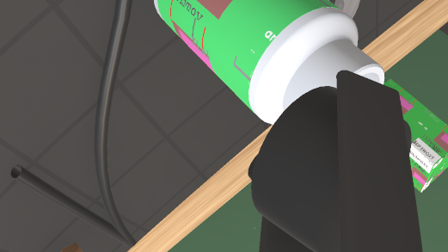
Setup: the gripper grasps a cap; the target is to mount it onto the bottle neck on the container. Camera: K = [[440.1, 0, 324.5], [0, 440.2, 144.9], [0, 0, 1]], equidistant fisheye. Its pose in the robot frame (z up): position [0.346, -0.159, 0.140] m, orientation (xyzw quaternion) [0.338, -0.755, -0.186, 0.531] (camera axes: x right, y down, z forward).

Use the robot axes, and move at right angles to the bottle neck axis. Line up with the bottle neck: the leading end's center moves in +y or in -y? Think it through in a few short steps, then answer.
Move down in the image ≈ -18.6 mm, along [-0.12, 0.99, 0.00]
Move away from the camera ≈ 24.2 mm, along [-0.99, -0.12, 0.00]
y: -18.6 × 0.99 + 24.2 × -0.12 = -21.3 mm
Answer: -y
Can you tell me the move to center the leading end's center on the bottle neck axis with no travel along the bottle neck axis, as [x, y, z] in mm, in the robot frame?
[-21.8, -21.5, 0.0]
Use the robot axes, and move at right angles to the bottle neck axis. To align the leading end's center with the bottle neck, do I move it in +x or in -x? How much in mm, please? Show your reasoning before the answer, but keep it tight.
Move down in the image ≈ -18.6 mm, along [-0.12, 0.99, 0.00]
Move away from the camera ≈ 24.2 mm, along [-0.99, -0.12, 0.00]
x: -18.6 × -0.12 + 24.2 × -0.99 = -21.7 mm
Answer: 21.7 mm -x
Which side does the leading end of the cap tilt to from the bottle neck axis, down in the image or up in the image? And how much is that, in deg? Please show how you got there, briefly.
Leading end at (304, 154)
10 mm back along its center line: (335, 172)
If it were straight, that would be at (331, 181)
The difference has a component of 9.3 px up in the image
At about 4.1 px/mm, that's 9.3 / 4.1 = 2.3 mm
Its back end leans asin(2.3 / 10) = 13° that way, so its leading end points down in the image
Answer: 13° down
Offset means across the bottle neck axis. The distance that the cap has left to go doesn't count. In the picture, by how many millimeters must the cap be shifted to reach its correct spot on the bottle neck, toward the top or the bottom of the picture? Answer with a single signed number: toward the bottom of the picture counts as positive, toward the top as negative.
-18.6 mm
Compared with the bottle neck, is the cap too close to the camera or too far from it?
Too close
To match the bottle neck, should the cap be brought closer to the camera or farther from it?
Farther
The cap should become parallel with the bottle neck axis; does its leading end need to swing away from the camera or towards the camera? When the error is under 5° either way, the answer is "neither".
Towards
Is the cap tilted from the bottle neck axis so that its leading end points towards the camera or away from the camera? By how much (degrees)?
7° away
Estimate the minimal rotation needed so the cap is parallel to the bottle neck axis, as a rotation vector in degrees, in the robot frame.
[-12, -8, 0]
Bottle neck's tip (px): (350, 106)
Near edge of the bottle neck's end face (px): (337, 90)
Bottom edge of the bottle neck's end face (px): (317, 142)
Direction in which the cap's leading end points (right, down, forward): [-0.77, -0.43, 0.47]
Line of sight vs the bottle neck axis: 68°
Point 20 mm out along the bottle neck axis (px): (398, 148)
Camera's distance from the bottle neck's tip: 13.7 cm
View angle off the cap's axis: 60°
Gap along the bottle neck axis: 9.4 mm
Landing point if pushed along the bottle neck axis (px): (280, 131)
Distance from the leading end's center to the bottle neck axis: 30.6 mm
